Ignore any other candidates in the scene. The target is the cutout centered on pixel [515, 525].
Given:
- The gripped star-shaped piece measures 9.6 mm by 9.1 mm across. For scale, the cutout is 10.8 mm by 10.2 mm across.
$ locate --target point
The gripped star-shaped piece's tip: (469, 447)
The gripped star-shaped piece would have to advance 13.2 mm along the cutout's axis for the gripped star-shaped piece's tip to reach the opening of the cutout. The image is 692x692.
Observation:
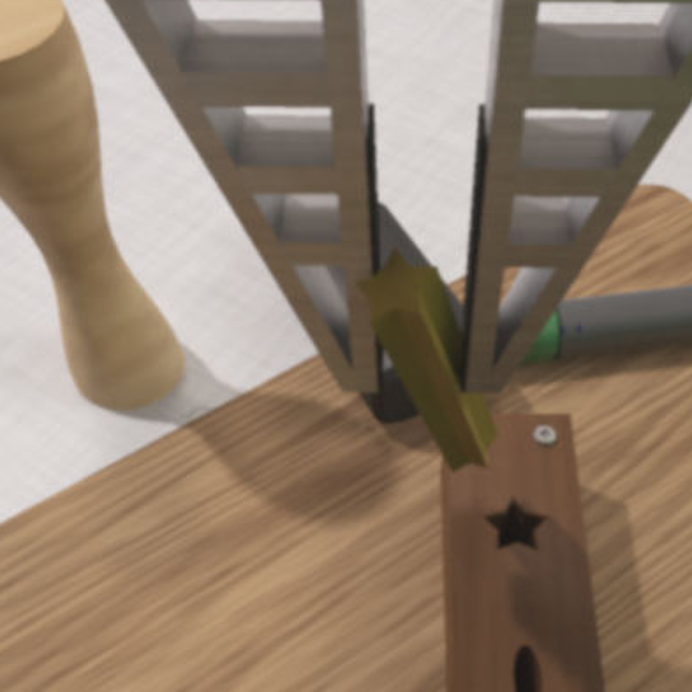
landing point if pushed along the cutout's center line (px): (462, 492)
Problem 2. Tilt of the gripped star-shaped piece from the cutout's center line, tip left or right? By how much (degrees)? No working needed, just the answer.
right, 13.1 degrees
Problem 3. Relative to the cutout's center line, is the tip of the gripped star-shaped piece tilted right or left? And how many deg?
right, 13.1 degrees
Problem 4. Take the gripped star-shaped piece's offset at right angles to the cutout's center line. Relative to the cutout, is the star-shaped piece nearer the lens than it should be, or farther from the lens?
Farther
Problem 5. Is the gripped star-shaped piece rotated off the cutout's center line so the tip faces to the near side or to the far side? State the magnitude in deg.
far side, 15.4 degrees
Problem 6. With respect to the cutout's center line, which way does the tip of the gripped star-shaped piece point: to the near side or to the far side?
far side
